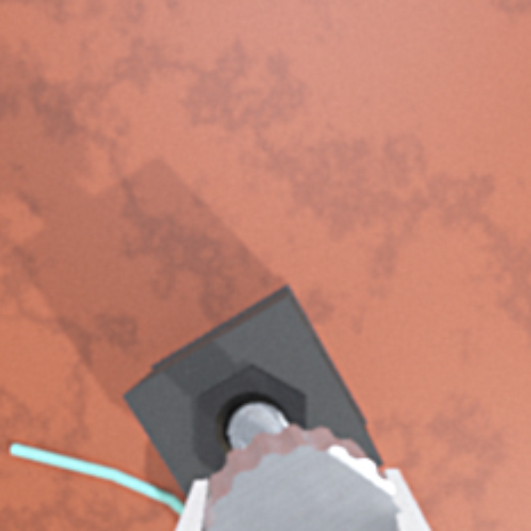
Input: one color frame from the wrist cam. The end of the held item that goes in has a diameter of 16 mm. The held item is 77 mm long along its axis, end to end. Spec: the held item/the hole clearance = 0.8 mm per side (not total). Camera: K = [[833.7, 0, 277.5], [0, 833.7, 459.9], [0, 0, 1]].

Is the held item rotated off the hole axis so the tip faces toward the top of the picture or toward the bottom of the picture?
Up
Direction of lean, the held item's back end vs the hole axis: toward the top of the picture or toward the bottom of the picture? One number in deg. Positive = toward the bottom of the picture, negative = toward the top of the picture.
+4.5
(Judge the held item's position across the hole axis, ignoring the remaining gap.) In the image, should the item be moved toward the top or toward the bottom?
Bottom
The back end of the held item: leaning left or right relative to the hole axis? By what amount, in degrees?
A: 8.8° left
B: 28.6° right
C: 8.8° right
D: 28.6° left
C
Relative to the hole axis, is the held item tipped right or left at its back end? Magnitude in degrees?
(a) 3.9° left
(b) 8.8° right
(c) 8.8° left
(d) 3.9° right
b
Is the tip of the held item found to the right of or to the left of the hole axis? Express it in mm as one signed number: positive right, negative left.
+2
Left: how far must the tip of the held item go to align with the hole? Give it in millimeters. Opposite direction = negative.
+2
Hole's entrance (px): [252, 428]
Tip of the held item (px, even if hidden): [256, 430]
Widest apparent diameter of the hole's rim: 61 px
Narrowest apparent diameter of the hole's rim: 59 px
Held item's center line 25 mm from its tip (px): [269, 458]
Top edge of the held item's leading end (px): [257, 404]
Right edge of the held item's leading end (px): [282, 429]
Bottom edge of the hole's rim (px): [252, 458]
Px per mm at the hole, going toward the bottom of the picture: 3.4
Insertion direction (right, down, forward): [0.01, -0.23, 0.97]
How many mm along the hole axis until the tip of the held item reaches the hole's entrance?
Unclear when looking along the axis: roughly 0 to 15 mm. A look from the side would help.
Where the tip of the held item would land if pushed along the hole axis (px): [257, 423]
